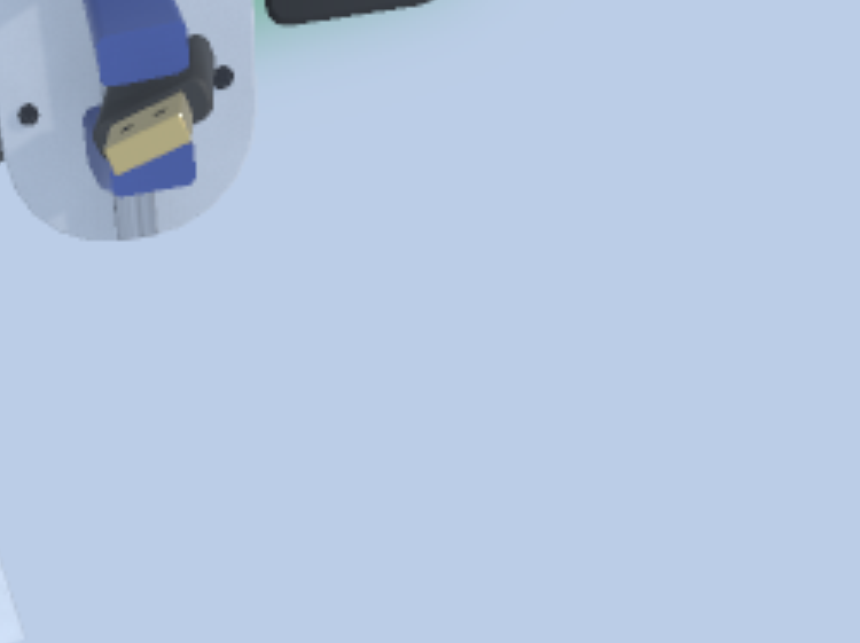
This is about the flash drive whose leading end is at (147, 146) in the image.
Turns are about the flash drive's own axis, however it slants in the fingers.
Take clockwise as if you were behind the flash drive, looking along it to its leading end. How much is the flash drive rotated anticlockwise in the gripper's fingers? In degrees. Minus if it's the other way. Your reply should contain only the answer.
-18
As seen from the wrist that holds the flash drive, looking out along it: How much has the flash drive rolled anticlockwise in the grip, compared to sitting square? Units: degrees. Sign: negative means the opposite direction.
-18
